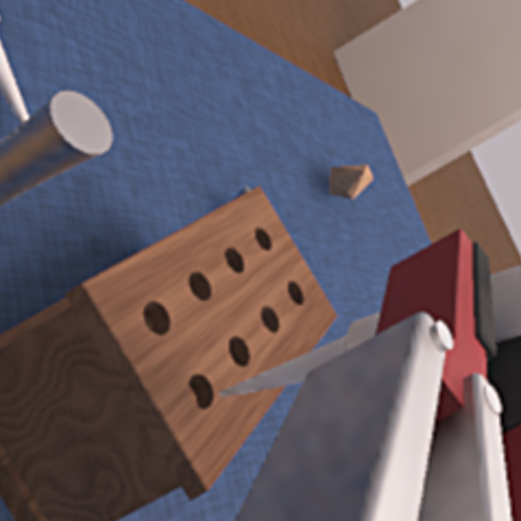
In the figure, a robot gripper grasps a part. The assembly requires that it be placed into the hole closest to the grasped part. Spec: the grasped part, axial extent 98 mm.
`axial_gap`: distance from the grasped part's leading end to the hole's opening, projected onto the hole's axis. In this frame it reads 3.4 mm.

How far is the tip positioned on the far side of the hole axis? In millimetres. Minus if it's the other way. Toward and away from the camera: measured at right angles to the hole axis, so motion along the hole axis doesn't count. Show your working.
Tip at (221, 394), hole at (201, 391)
Gap along the axis ≈ 3.4 mm
Pushed straight in, it lands at (211, 400)
Its miss has a component of 6.2 px away from the camera
Scale that way ≈ 2.5 px/mm
Offset = 6.2 / 2.5 = 2.5 mm
Final answer: 2.5
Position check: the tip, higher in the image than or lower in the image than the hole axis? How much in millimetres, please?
3.4 mm lower
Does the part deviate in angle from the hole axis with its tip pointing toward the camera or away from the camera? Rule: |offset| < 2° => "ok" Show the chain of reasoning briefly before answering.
If it were straight, the part would be seen about 54° from end-on
It's seen about 46° from end-on
Its tail end leans 54 - 46 = 8° toward the camera, so its tip points away from the camera
Final answer: Away
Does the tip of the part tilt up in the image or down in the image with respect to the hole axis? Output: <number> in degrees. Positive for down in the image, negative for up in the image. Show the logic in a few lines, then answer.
Tip at (221, 394)
50 mm back along its center line: (372, 346)
If it were straight, that would be at (373, 310)
The difference has a component of 30.1 px down in the image
At about 4.02 px/mm, that's 30.1 / 4.02 = 7.5 mm
Its tail end leans asin(7.5 / 50) = 9° that way, so its tip points up in the image
Final answer: -9
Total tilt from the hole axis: 12°
